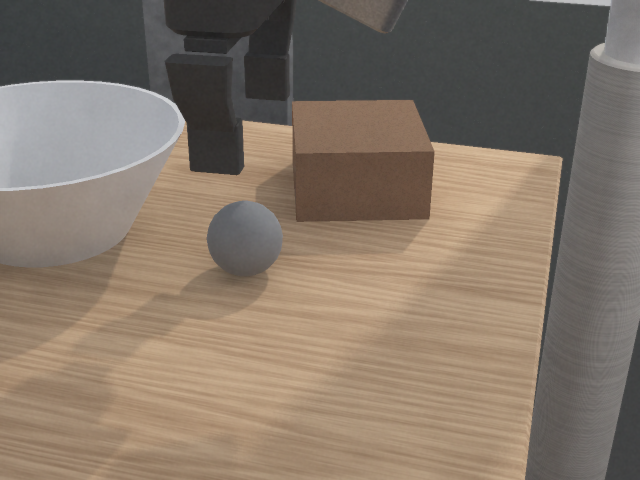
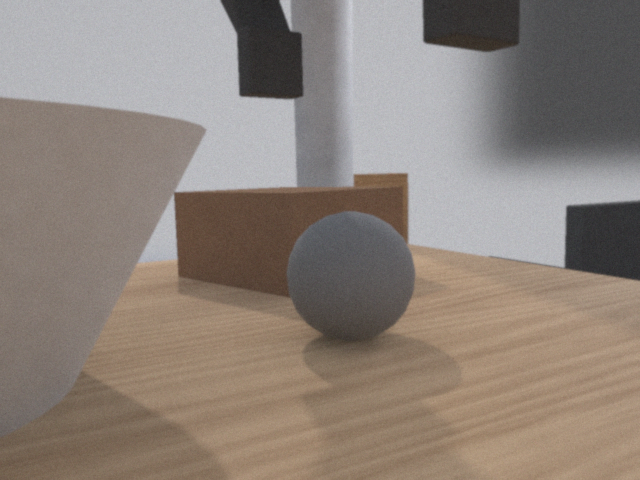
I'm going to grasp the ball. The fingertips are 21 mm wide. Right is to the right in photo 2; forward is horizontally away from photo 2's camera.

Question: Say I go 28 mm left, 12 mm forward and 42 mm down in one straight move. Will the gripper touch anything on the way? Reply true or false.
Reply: false
